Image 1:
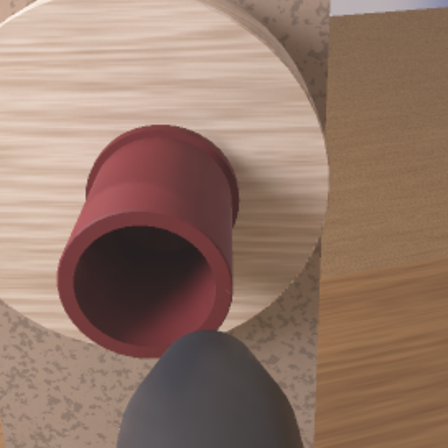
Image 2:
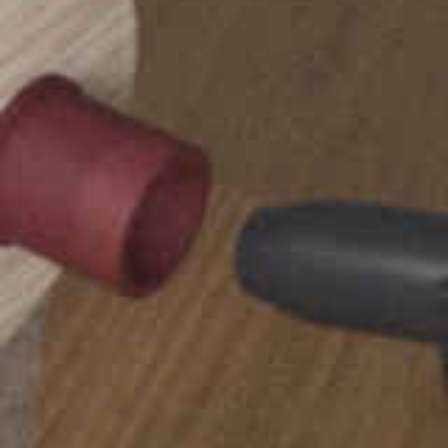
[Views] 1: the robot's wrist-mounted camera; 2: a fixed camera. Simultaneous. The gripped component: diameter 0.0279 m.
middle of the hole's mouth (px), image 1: (144, 288)
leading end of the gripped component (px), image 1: (208, 382)
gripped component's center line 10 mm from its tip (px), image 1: (208, 416)
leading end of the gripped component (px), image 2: (257, 251)
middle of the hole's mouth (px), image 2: (165, 224)
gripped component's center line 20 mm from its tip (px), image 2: (338, 264)
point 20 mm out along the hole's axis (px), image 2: (244, 260)
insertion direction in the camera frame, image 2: [-0.77, -0.38, 0.51]
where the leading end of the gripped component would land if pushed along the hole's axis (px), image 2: (197, 223)
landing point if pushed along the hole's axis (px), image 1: (210, 320)
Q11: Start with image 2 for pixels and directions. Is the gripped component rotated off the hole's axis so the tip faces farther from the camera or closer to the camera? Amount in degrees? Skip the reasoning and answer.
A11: 9 degrees farther
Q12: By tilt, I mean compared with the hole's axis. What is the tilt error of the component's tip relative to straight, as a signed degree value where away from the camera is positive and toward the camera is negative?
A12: +9°
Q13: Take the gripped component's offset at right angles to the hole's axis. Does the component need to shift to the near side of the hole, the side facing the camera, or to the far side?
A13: near
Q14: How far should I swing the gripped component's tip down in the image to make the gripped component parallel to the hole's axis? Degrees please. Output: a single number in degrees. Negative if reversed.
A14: -14
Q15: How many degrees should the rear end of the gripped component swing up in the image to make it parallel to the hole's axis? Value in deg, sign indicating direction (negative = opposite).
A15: -14
